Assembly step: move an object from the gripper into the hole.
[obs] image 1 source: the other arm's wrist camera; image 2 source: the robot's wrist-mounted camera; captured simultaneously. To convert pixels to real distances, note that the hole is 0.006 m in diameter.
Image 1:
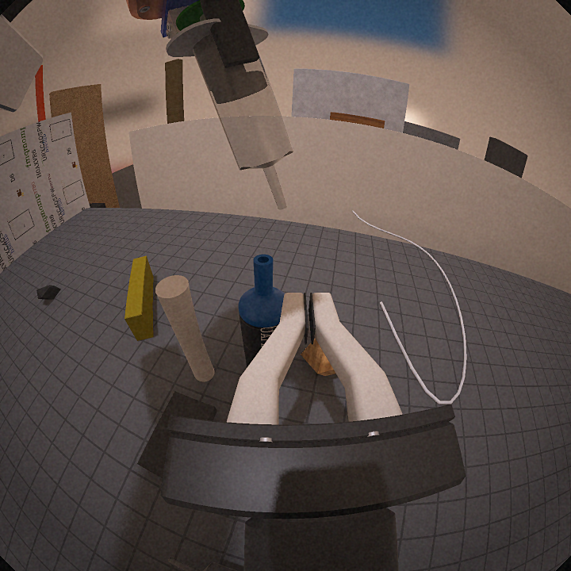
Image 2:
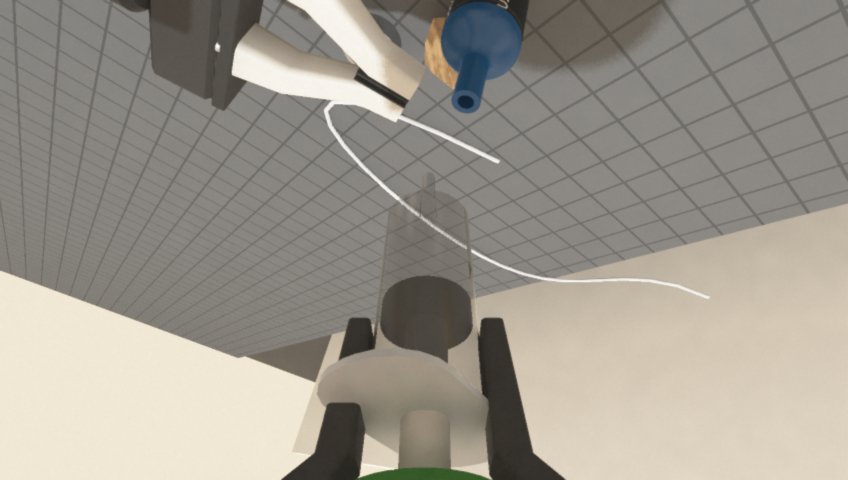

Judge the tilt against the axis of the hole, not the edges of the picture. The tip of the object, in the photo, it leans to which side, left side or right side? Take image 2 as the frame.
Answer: left
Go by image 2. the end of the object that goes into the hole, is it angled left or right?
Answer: left
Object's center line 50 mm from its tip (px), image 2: [426, 295]
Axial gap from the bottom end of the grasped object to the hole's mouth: 30.1 mm
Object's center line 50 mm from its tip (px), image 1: [244, 100]
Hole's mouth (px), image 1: [263, 259]
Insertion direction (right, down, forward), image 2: [0.21, -0.83, 0.52]
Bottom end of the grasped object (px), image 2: [428, 177]
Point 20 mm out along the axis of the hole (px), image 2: [455, 143]
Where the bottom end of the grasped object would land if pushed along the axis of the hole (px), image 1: [280, 263]
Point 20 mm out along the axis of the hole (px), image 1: [262, 224]
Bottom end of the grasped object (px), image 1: [282, 207]
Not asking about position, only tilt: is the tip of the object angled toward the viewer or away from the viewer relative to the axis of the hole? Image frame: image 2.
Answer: Away
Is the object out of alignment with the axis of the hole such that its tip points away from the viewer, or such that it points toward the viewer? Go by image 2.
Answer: Away
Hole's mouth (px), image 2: [465, 102]
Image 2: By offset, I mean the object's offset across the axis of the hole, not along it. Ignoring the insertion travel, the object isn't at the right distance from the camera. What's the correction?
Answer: Bring it closer to the camera.
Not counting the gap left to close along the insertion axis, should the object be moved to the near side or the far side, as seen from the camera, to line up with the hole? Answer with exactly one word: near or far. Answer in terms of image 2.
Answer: near
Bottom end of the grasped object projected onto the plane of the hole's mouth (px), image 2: [446, 113]
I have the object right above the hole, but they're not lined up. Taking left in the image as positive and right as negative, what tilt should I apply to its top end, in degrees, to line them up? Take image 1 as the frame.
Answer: -19.6°
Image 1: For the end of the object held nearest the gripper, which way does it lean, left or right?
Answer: left
